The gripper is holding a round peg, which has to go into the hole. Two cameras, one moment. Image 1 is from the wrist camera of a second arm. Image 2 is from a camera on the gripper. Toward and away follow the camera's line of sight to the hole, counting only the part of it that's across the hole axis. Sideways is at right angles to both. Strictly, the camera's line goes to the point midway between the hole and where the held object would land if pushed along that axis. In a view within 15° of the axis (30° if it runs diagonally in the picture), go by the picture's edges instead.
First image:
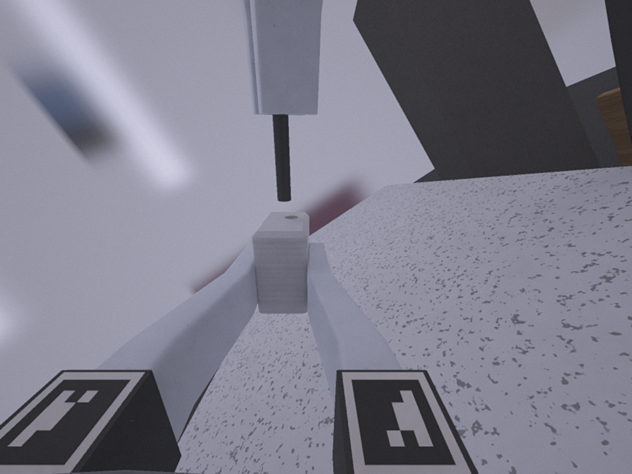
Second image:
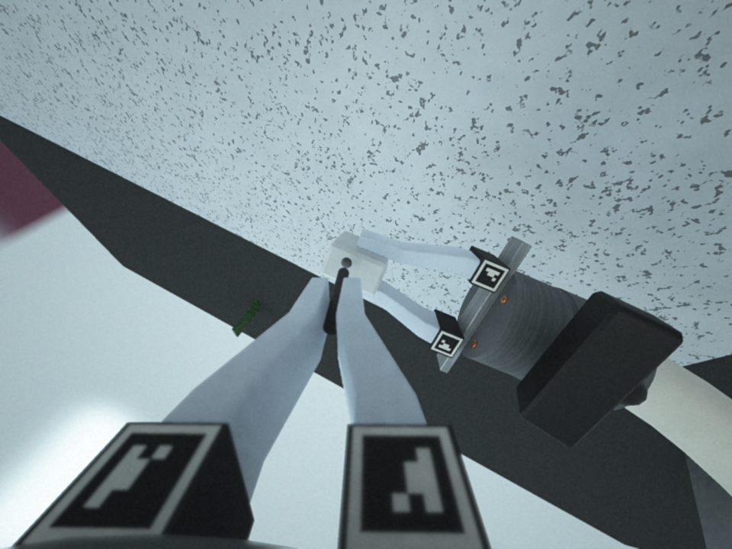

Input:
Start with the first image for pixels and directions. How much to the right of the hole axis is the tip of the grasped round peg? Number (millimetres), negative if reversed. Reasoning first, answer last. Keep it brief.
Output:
Leading end at (284, 199), hole at (291, 217)
Gap along the axis ≈ 8.3 mm
Pushed straight in, it lands at (285, 217)
Its miss has a component of 6.5 px to the left
Scale that way ≈ 2.2 px/mm
Offset = 6.5 / 2.2 = 3.0 mm
Final answer: -3.0
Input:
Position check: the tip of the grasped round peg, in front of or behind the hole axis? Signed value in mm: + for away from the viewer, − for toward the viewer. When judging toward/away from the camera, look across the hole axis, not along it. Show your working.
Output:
The first image: leading end at (284, 199), hole at (291, 217)
The second image: leading end at (343, 272), hole at (346, 262)
Let g be the gap along the axis, d the offset away from the first image's camera, and s the offset to the right in the first image
s ≈ -3.0 mm
In the first image it looks 7.8 mm out along the axis: 0.97 g + 0.25 d = 7.8
In the second image it looks 1.5 mm across the axis (right is positive): -0.96 d - 0.27 s = 1.5
Solving: g = 8.2 mm, d = -0.7 mm
Final answer: -0.7
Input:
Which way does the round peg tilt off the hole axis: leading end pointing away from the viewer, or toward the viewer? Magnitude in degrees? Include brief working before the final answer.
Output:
If it were straight, the round peg would be seen about 80° from end-on
It's seen about 73° from end-on
Its rear end leans 80 - 73 = 7° toward the viewer, so its leading end points away from the viewer
Final answer: 7° away
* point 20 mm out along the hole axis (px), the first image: (290, 172)
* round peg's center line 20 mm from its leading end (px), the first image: (282, 152)
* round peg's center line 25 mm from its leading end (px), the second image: (338, 293)
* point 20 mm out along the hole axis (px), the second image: (338, 275)
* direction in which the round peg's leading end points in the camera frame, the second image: [0.01, -0.37, 0.93]
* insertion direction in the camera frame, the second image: [0.13, -0.34, 0.93]
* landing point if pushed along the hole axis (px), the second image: (346, 267)
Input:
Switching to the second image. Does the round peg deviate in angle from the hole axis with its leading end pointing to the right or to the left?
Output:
left
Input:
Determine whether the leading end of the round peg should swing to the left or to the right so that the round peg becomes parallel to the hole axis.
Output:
right
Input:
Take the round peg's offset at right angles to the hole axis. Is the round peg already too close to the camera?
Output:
No
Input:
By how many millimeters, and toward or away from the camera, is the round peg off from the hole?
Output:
2.7 mm away from the camera.
